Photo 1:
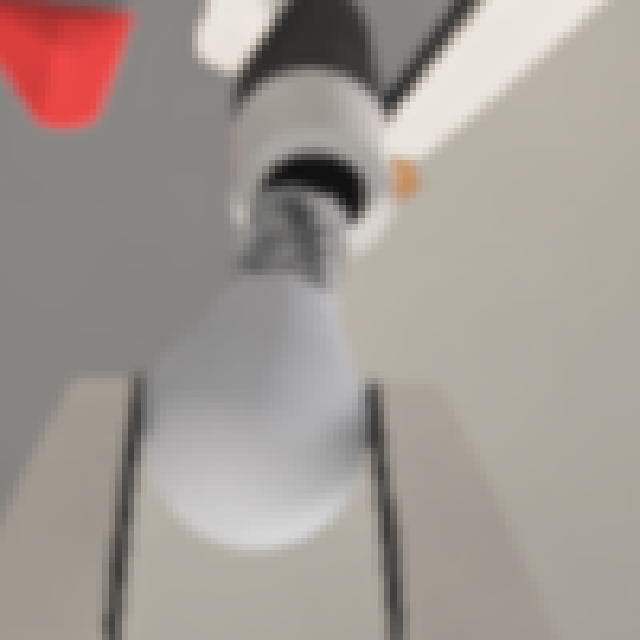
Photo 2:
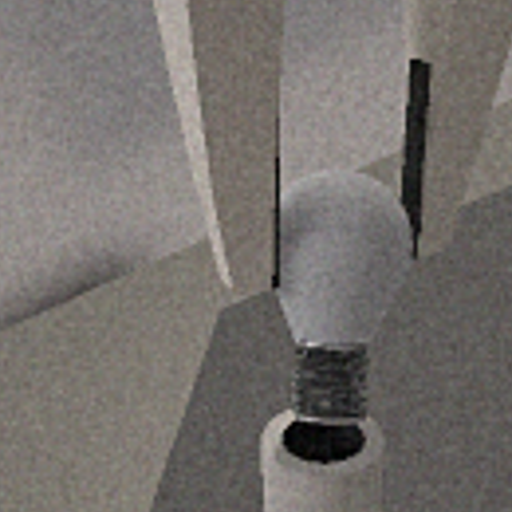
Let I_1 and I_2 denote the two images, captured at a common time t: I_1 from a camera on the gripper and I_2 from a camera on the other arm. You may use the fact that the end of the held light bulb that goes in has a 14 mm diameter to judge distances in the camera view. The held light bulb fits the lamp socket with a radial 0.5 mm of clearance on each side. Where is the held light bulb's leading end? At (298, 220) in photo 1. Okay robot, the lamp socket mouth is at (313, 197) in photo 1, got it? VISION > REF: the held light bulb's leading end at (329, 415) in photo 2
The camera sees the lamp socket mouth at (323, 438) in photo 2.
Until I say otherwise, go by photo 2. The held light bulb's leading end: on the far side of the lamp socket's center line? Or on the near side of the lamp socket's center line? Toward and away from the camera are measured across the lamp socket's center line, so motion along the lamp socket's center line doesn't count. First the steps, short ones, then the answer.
Photo 2: leading end at (329, 415), lamp socket at (323, 438)
Photo 1: leading end at (298, 220), lamp socket at (313, 197)
Let g be the gap along the axis, d the offset away from photo 2's camera, and s the offset to the right in photo 2
s ≈ 1.0 mm
In photo 2 it looks 3.9 mm out along the axis: 0.82 g + 0.58 d = 3.9
In photo 1 it looks -2.1 mm across the axis (right is positive): -0.56 d - 0.83 s = -2.1
Solving: g = 3.2 mm, d = 2.3 mm
Answer: Far side
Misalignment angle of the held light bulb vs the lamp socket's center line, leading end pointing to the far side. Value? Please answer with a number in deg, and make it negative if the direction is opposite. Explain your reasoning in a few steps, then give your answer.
If it were straight, the held light bulb would be seen about 56° from end-on
It's seen about 76° from end-on
Its back end leans 76 - 56 = 20° to the far side, so its leading end points to the near side
Answer: -20
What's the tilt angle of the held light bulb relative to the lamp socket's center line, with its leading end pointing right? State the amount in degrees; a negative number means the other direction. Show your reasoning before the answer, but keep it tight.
Leading end at (329, 415)
30 mm back along its center line: (336, 246)
If it were straight, that would be at (333, 260)
The difference has a component of 3.0 px right
At about 5.97 px/mm, that's 3.0 / 5.97 = 0.5 mm
Its back end leans asin(0.5 / 30) = 1° that way, so its leading end points left
Answer: -1
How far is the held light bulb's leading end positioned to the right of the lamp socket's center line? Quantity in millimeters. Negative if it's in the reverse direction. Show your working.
Leading end at (329, 415), lamp socket at (323, 438)
Gap along the axis ≈ 3.2 mm
Pushed straight in, it lands at (329, 430)
Its miss has a component of 5.7 px right
Scale that way ≈ 5.61 px/mm
Offset = 5.7 / 5.61 = 1.0 mm
Answer: 1.0
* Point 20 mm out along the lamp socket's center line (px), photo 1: (319, 293)
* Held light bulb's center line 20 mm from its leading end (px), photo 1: (270, 350)
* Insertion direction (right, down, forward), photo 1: [0.04, -0.44, 0.89]
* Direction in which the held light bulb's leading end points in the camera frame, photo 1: [0.22, -0.68, 0.70]
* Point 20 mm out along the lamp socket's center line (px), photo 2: (325, 338)
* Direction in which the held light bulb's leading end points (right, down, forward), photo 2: [-0.04, 0.99, 0.12]
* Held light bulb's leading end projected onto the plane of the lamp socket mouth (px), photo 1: (298, 205)
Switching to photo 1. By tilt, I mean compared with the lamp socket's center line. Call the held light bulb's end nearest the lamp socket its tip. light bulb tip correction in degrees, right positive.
-12
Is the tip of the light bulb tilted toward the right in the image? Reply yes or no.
yes
